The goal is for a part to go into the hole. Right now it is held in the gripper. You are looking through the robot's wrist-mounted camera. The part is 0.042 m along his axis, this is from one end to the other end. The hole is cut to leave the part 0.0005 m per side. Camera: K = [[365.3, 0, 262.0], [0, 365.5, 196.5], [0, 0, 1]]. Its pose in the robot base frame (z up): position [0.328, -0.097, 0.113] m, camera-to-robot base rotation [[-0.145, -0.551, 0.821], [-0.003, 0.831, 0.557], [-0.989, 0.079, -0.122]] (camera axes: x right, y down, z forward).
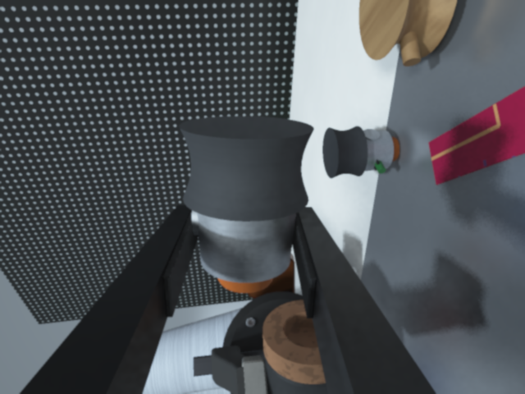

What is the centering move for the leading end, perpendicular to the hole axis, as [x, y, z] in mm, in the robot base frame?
[6.8, 1.4, -20.1]

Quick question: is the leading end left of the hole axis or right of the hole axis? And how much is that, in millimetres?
18.6 mm left

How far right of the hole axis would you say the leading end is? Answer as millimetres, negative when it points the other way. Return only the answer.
-18.6

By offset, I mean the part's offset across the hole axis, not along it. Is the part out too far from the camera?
No

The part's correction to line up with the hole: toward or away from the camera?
Away

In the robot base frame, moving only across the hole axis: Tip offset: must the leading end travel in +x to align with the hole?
yes

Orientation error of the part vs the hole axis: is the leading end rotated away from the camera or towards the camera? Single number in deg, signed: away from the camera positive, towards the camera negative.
0.0

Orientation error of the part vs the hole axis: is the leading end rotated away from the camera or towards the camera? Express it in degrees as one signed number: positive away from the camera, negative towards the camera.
0.0

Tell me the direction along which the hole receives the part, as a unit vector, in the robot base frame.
[-0.24, 0.97, -0.01]

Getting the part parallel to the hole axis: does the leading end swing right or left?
right

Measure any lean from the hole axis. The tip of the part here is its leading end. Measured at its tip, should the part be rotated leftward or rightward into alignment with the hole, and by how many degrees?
Rightward, 3.9°

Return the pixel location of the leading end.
(245, 277)

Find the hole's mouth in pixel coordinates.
(309, 328)

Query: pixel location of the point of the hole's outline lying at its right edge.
(334, 328)

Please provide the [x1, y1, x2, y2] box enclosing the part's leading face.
[219, 263, 271, 293]

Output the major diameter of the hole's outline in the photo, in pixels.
51

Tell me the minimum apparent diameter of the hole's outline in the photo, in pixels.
34

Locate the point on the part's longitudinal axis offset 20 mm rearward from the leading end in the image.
(246, 210)

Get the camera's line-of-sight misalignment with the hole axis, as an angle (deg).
49.8

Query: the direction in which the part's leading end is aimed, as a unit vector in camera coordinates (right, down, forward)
[-0.03, 0.94, 0.35]

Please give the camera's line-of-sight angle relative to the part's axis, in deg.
57.0

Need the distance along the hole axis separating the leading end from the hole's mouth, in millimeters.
26.5

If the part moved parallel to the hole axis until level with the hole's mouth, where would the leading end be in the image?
(250, 352)

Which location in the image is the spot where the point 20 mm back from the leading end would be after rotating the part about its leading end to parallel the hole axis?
(240, 210)
